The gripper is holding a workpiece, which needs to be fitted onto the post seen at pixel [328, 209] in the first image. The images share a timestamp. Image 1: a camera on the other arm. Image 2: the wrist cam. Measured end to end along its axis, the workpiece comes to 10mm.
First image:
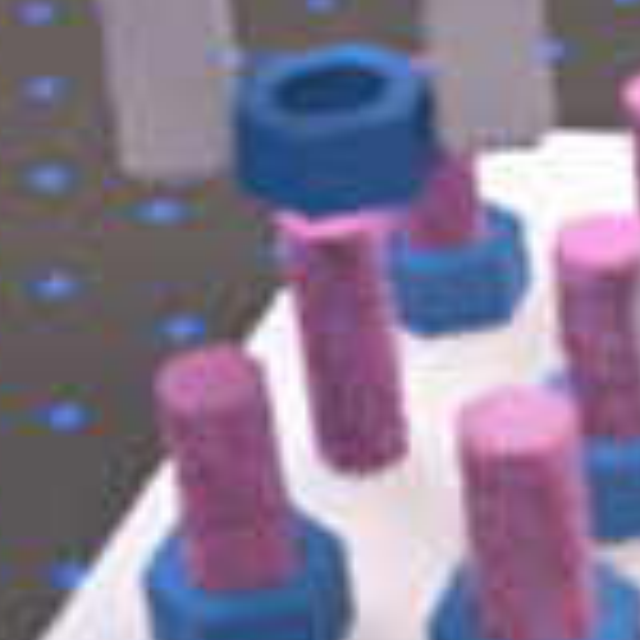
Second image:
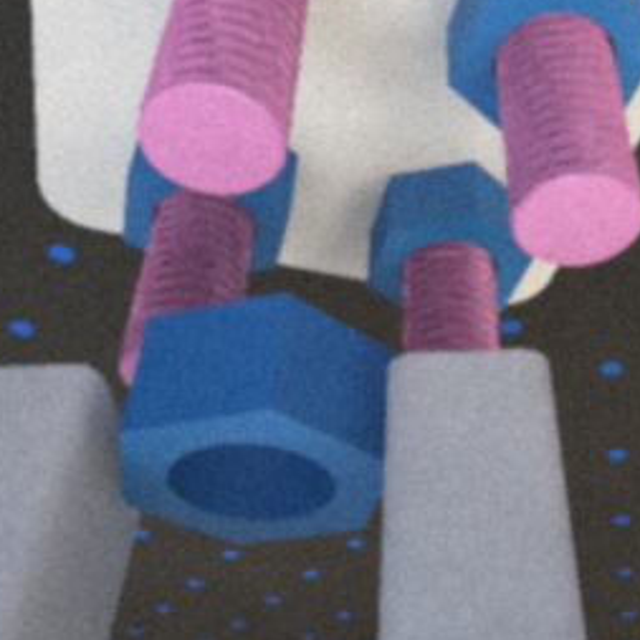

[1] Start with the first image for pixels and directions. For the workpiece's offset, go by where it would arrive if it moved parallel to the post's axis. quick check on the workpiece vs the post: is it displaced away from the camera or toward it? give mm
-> toward the camera, 14 mm
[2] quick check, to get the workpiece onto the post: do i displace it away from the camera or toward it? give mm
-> away from the camera, 14 mm
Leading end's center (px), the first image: (342, 174)
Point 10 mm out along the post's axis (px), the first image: (317, 131)
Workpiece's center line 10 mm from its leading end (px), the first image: (330, 90)
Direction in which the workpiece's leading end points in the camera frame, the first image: [0.17, 0.93, 0.33]
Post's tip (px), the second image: (211, 144)
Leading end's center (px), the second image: (267, 371)
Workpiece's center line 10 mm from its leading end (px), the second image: (253, 482)
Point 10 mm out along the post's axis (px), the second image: (191, 239)
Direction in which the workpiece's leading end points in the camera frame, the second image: [0.00, -0.78, 0.63]
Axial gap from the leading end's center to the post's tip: 12 mm
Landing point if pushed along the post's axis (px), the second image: (281, 261)
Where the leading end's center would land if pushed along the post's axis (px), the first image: (356, 271)
